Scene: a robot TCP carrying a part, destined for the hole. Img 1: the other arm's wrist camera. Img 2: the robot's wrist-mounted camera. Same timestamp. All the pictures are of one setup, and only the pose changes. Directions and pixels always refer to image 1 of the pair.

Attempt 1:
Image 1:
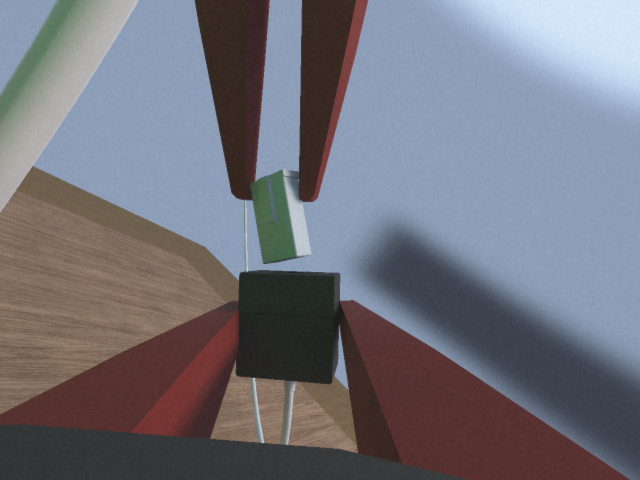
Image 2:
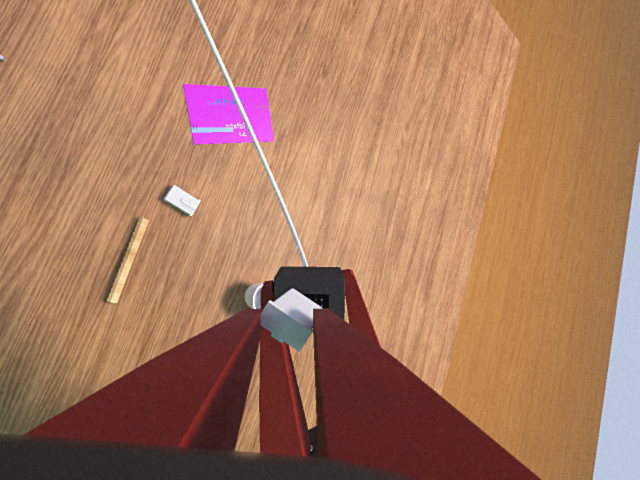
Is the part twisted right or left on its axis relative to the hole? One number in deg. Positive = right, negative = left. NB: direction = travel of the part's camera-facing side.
-31
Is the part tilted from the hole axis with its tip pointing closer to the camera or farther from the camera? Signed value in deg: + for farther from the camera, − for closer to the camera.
-3
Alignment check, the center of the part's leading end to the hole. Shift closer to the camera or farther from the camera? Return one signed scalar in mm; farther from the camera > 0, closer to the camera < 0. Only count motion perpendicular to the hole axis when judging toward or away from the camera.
-0.4
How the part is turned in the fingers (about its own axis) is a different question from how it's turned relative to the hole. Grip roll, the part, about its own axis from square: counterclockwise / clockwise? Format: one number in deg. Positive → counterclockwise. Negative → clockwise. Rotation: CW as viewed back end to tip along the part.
-31
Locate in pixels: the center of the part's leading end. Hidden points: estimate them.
(286, 259)
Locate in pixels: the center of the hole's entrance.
(293, 272)

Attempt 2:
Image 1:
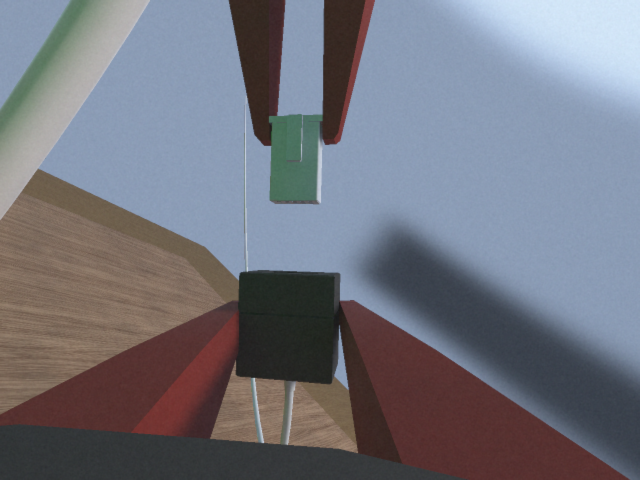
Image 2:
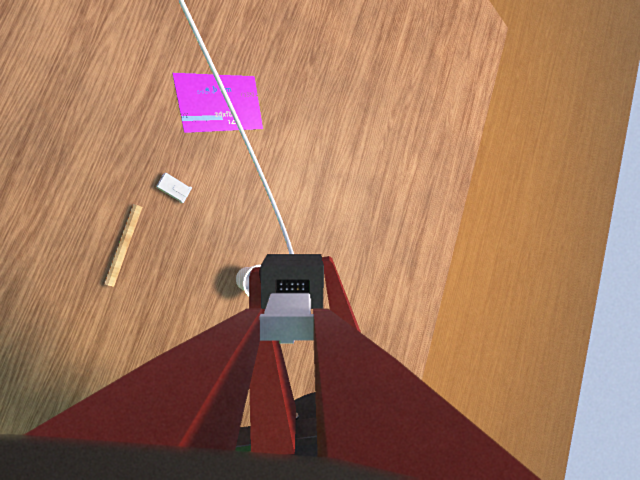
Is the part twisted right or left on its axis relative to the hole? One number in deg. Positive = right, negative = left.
0
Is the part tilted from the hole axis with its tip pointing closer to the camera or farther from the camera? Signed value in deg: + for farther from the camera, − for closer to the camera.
0
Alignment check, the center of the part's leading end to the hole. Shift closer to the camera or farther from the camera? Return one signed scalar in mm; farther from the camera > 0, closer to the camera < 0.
0.0
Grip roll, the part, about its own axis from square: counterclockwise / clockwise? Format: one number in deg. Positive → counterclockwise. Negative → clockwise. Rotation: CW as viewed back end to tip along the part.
0
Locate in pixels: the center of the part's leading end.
(295, 202)
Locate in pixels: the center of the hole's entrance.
(293, 272)

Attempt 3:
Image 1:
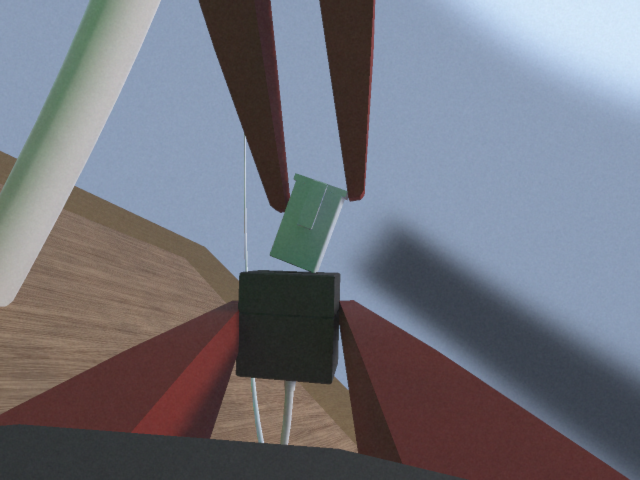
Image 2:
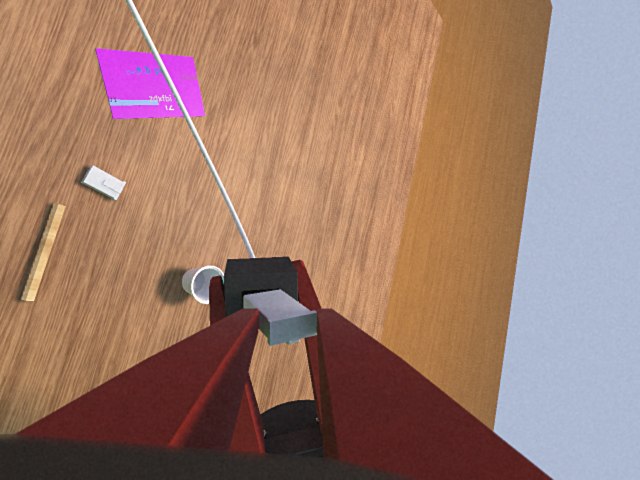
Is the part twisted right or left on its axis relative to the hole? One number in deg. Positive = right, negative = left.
-1
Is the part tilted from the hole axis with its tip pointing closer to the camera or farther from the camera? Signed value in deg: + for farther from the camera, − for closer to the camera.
7
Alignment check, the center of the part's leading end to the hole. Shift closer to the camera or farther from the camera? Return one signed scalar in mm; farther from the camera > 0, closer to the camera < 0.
0.0
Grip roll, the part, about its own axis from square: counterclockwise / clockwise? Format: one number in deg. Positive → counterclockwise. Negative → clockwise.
-1
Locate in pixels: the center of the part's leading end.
(293, 263)
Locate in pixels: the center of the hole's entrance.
(293, 272)
